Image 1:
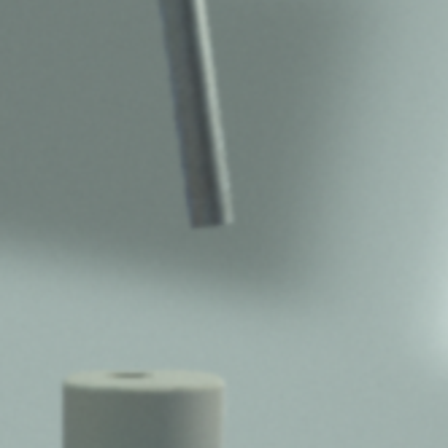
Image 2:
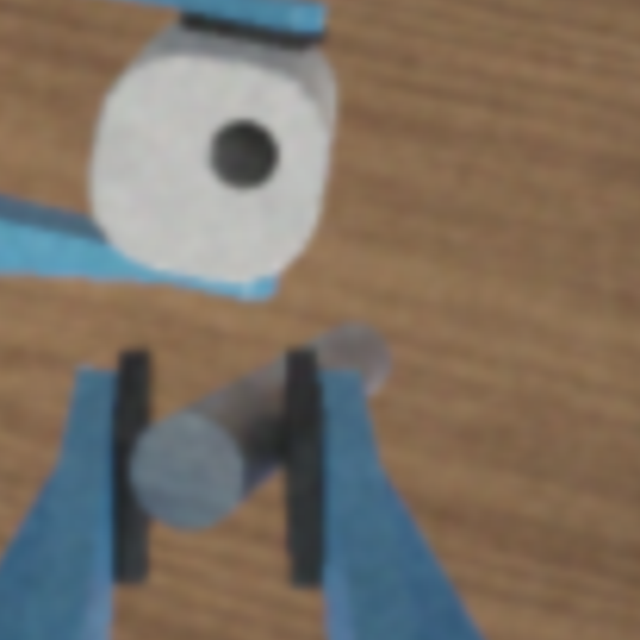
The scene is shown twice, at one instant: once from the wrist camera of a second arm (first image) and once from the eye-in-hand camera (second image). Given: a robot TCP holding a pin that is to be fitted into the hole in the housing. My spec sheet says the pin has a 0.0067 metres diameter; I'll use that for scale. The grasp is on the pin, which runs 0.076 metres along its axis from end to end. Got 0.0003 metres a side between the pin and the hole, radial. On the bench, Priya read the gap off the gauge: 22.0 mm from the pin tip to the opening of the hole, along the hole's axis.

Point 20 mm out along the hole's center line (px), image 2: (229, 194)
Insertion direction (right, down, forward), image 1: [0.01, 0.99, 0.11]
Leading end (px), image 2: (354, 359)
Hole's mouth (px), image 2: (243, 155)
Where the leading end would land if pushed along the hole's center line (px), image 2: (357, 301)
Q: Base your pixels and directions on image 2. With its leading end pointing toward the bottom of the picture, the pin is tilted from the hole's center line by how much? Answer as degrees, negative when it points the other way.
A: 10
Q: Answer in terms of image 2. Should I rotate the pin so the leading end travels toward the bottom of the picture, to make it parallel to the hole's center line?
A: No
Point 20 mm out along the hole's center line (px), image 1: (128, 234)
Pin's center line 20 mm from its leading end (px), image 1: (193, 91)
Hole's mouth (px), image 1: (128, 375)
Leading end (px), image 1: (211, 224)
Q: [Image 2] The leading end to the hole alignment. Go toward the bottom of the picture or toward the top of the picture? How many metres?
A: 0.0144 m up
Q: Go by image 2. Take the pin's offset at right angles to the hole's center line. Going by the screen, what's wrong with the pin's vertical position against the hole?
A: It's low
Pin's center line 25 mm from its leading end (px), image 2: (314, 386)
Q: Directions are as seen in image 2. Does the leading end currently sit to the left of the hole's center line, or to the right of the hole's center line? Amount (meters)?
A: 0.0117 m right
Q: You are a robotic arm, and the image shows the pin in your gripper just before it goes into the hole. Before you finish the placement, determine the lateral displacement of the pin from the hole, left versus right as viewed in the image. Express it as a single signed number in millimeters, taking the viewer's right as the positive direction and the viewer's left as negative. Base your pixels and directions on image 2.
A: +11.7 mm
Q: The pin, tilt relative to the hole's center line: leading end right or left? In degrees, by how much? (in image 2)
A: 7° right
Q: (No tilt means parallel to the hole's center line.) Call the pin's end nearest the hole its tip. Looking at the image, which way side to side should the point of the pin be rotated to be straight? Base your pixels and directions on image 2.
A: Left
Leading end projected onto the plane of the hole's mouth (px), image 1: (210, 366)
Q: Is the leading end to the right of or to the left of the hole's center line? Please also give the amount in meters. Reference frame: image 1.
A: 0.0120 m right
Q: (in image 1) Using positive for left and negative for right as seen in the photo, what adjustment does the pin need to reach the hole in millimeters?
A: +12.0 mm
